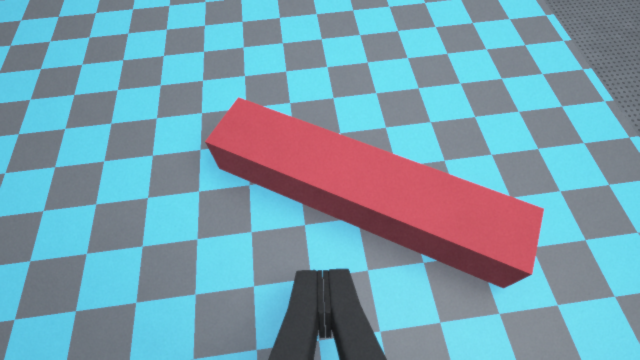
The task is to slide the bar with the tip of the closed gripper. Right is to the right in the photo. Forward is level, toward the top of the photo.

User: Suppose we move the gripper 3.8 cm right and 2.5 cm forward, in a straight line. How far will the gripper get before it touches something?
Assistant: About 2.9 cm

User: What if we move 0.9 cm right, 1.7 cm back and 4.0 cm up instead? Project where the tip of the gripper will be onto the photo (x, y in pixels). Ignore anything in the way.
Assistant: (354, 312)

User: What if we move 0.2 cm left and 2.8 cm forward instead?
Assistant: (319, 216)

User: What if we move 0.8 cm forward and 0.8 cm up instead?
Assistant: (322, 256)

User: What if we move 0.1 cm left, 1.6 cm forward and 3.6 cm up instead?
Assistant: (318, 206)
